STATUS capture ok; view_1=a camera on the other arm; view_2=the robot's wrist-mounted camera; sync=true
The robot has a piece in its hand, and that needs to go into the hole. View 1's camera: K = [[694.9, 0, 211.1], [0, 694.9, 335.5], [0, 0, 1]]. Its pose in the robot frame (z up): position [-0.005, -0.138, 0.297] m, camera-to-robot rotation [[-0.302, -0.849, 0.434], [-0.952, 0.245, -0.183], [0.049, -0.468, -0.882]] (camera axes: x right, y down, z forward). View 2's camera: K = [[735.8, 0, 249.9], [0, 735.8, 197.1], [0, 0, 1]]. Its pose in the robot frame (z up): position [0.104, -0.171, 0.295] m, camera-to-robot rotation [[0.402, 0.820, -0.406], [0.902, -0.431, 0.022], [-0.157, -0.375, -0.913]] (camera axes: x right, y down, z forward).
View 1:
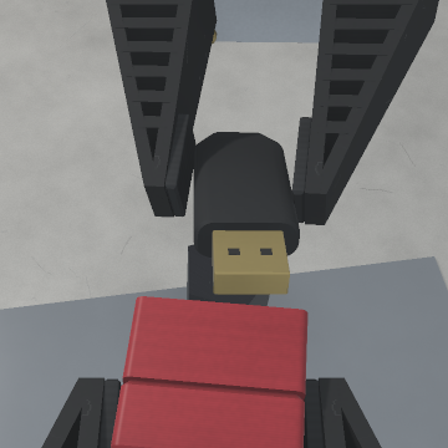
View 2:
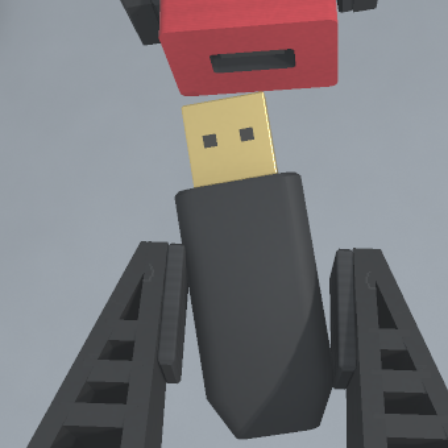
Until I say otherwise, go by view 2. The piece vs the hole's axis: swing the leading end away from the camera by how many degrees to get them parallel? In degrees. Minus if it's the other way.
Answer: 18
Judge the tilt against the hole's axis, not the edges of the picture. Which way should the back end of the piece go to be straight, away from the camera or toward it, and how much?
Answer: Toward the camera, 18 degrees.
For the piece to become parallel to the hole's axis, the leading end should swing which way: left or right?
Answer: right
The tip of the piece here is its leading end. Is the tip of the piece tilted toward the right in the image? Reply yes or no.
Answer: no
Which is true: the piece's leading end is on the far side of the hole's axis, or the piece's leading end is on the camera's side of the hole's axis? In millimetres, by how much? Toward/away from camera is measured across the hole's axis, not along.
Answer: camera's side, 1.8 mm
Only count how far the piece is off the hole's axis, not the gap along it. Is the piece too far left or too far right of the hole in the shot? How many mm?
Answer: Left, 4.4 mm
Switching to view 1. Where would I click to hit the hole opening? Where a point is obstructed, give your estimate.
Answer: (220,332)
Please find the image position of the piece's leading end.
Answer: (251,284)
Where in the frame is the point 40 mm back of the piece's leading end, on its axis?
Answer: (238,160)
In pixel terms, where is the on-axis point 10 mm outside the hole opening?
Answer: (226,278)
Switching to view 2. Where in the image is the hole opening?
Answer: (253,61)
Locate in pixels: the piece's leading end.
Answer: (223,101)
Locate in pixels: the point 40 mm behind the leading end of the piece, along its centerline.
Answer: (269,378)
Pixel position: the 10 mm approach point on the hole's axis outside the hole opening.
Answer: (254,120)
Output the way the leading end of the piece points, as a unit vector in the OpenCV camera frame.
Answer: [-0.16, -0.98, 0.07]
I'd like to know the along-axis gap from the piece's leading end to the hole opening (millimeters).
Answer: 7.8 mm
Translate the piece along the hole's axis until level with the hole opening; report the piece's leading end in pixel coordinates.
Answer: (223,54)
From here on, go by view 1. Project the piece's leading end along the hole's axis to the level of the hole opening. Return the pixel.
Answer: (248,327)
